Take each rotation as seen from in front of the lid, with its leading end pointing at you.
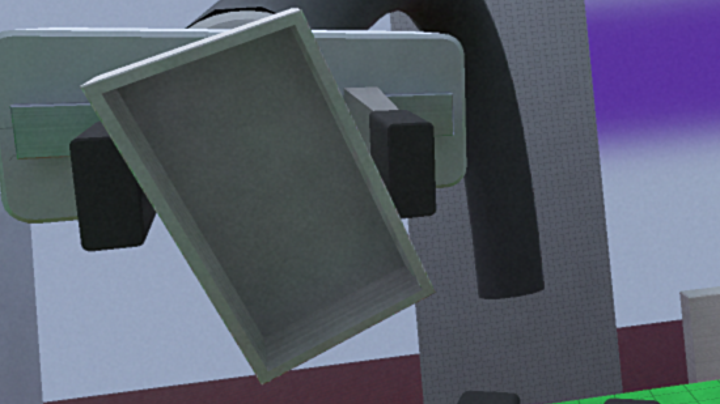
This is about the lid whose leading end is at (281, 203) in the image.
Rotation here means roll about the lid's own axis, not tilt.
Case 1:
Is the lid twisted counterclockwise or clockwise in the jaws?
Counterclockwise
